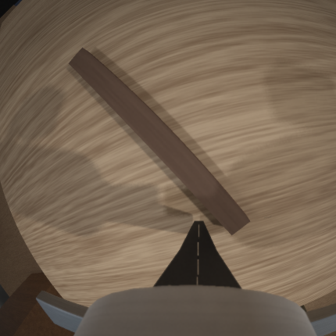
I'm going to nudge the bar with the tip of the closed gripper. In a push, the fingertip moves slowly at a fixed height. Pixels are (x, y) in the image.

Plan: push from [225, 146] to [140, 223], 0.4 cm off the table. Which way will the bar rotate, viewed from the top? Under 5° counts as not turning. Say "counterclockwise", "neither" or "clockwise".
clockwise
